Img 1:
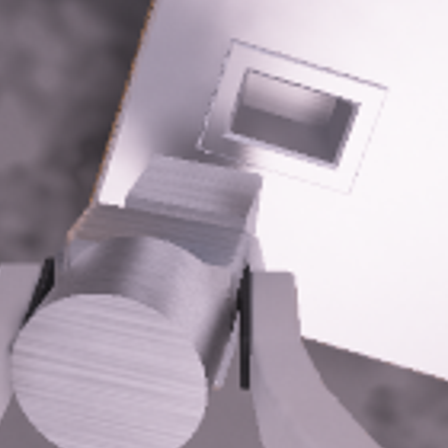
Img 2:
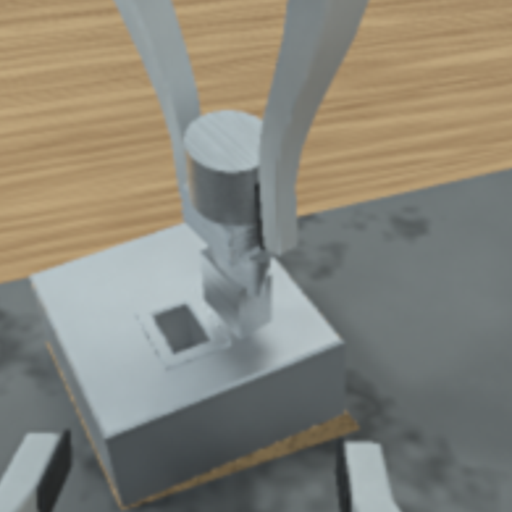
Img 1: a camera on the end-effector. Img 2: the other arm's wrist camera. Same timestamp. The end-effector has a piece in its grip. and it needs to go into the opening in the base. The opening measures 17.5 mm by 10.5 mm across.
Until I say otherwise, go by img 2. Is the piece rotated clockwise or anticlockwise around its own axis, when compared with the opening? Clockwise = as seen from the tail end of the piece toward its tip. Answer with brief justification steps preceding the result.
Across its tip, its midline runs from [222, 320] to [251, 303]
Matched to the opening, that would run from [221, 318] to [253, 305]
So it's rolled about 10° anticlockwise
So: anticlockwise

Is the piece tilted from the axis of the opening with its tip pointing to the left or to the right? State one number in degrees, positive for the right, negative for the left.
-2

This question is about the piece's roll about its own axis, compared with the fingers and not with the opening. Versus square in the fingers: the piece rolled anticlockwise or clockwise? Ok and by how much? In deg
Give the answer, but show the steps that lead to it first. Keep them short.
Across its tip, its midline runs from [222, 320] to [251, 303]
Square in the fingers, that would run from [224, 321] to [250, 302]
So it's rolled about 7° clockwise
So: clockwise, 7 degrees

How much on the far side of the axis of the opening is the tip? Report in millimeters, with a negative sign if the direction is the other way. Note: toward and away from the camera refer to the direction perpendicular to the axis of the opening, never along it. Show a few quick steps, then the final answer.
Img 2: tip at [237, 312], opening at [180, 325]
Img 1: tip at [205, 193], opening at [291, 120]
Let g be the gap along the axis, d the offset away from img 2's camera, and s the offset to the right in img 2
s ≈ 15.8 mm
In img 2 it looks 1.1 mm out along the axis: 0.74 g + 0.68 d - 0.03 s = 1.1
In img 1 it looks -14.7 mm across the axis (right is positive): 0.72 d - 0.69 s = -14.7
Solving: g = 7.0 mm, d = -5.3 mm
So: -5.3

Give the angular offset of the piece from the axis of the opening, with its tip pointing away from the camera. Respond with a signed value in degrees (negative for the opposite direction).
9
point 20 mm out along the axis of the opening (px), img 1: [298, 166]
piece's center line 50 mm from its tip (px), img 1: [130, 337]
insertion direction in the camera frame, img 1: [0.04, -0.26, 0.97]
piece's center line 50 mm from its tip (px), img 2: [231, 174]
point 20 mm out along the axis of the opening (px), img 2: [171, 270]
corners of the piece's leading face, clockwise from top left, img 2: [205, 301], [234, 285], [269, 322], [240, 339]
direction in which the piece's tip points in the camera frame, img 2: [0.03, 0.68, 0.73]
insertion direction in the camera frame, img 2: [0.08, 0.78, 0.62]
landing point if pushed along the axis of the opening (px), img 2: [239, 330]
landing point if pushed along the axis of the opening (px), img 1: [206, 177]

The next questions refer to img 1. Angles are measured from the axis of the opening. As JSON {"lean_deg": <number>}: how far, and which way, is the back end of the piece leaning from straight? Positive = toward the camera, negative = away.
{"lean_deg": 4}

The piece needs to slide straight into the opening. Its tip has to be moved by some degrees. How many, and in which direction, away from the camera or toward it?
4 degrees, toward the camera.

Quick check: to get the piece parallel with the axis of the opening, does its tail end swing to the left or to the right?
right

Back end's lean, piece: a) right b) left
b
